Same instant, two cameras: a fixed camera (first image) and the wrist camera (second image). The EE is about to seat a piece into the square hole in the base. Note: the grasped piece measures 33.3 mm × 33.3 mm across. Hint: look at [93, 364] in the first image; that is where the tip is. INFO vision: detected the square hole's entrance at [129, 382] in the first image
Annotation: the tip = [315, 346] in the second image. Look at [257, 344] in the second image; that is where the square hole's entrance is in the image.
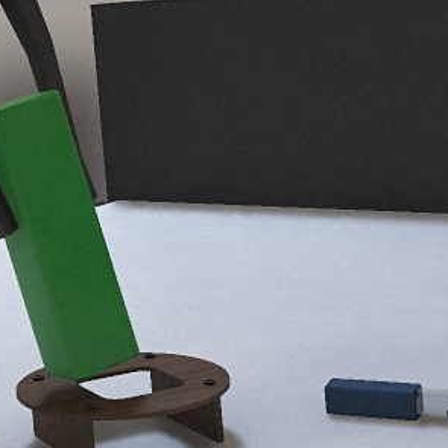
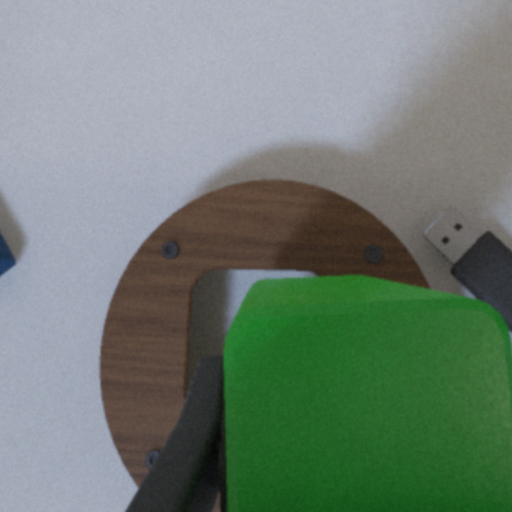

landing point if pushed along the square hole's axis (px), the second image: [320, 346]
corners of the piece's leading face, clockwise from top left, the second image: [250, 284], [373, 279], [382, 412], [254, 417]

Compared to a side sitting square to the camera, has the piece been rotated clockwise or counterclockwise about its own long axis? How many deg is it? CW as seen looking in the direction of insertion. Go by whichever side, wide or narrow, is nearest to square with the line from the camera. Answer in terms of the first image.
counterclockwise, 25.6°
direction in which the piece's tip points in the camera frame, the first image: [0.30, 0.95, -0.01]
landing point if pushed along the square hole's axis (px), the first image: [95, 389]
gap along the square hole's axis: 10.8 mm
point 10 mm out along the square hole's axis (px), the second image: [249, 344]

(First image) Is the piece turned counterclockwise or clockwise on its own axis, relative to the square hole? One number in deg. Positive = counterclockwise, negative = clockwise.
3.9

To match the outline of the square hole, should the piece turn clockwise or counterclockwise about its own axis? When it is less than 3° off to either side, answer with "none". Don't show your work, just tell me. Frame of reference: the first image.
clockwise
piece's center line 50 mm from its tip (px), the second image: [330, 375]

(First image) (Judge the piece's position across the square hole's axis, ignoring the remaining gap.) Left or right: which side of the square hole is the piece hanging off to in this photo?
left
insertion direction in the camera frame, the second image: [0.20, 0.34, 0.92]

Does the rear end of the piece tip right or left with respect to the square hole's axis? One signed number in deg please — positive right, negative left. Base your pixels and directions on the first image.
-12.3

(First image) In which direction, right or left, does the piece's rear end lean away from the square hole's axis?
left
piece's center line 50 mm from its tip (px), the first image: [58, 252]

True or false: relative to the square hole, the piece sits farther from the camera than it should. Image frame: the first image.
False
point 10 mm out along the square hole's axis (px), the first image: [127, 359]
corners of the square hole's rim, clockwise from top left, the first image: [71, 379], [147, 364], [190, 384], [110, 400]

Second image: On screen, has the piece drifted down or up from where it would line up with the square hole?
Down

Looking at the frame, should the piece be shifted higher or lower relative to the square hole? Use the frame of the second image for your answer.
Higher

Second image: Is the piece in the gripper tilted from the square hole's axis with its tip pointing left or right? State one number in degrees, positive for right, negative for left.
-10.8

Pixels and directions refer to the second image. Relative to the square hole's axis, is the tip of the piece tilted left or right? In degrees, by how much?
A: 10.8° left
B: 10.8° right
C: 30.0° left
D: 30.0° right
A
